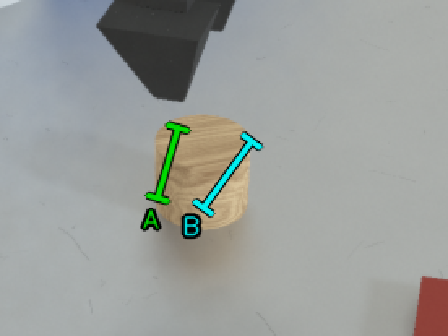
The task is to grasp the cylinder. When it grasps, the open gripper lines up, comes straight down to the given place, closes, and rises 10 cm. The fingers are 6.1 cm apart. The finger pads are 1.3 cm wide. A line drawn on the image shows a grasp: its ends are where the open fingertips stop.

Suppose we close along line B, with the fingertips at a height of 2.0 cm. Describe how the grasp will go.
It's held firmly, and lifts cleanly.
